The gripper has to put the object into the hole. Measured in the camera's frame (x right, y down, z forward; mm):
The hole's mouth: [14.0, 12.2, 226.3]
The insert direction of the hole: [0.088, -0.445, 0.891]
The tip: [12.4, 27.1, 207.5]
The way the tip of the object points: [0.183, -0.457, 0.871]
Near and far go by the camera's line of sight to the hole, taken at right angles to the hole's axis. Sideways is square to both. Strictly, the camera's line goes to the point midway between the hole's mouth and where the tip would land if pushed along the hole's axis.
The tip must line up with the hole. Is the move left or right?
left

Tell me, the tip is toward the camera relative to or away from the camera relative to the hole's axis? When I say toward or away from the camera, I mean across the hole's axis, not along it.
away

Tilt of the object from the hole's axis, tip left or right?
right

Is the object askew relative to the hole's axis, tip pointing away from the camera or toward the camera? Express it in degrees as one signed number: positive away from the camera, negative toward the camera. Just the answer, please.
-1.3
